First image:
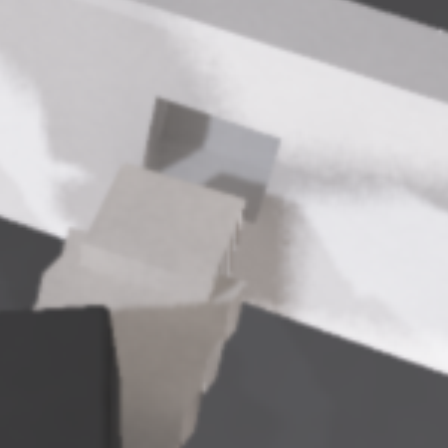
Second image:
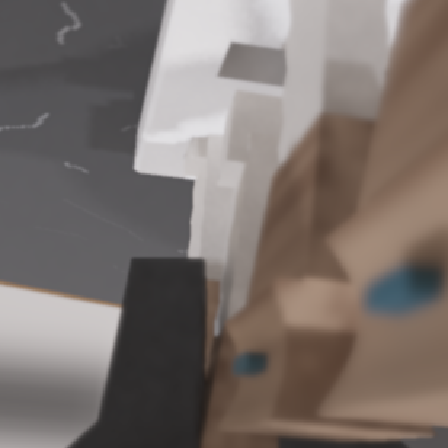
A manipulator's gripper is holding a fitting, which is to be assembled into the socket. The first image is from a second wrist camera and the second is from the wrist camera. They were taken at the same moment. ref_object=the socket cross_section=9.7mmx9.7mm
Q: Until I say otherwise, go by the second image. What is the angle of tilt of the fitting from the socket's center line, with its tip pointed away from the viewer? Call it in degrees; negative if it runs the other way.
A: 0
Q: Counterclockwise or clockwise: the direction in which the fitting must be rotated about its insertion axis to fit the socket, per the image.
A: clockwise
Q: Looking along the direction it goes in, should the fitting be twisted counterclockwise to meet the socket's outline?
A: No.
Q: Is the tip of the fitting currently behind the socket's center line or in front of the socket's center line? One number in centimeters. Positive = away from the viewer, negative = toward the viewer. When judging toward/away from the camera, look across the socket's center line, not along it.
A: 0.05
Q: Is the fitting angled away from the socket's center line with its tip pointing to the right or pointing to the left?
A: Right
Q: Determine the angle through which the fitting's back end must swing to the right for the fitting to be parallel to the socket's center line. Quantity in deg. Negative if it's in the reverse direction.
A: 3
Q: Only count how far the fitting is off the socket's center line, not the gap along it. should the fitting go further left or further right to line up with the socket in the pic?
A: further left
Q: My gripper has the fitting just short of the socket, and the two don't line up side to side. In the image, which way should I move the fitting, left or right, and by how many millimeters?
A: Left, 1.1 mm
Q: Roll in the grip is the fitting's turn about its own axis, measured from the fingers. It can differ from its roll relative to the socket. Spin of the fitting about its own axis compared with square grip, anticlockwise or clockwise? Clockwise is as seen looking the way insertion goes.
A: Clockwise
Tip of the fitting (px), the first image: (178, 223)
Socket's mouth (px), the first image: (207, 162)
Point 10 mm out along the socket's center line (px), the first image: (165, 257)
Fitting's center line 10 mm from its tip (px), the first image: (133, 319)
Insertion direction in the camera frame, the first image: [0.36, -0.78, 0.51]
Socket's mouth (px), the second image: (261, 65)
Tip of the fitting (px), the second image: (268, 110)
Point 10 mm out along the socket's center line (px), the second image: (256, 142)
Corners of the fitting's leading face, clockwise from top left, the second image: (237, 89), (311, 102), (296, 130), (227, 118)
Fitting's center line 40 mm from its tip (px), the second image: (229, 442)
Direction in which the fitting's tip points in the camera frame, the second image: [0.12, -0.97, 0.20]
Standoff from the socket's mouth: 0.56 cm
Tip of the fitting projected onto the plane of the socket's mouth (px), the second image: (271, 68)
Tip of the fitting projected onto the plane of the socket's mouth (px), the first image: (200, 171)
